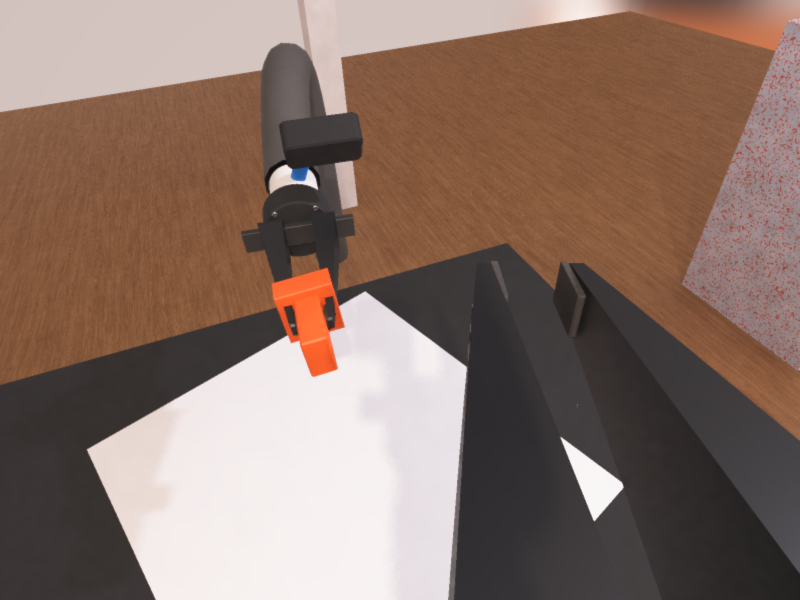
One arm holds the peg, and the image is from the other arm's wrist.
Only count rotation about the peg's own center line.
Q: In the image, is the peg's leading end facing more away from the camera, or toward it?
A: Toward

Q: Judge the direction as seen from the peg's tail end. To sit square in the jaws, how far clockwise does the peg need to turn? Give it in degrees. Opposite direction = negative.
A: -6
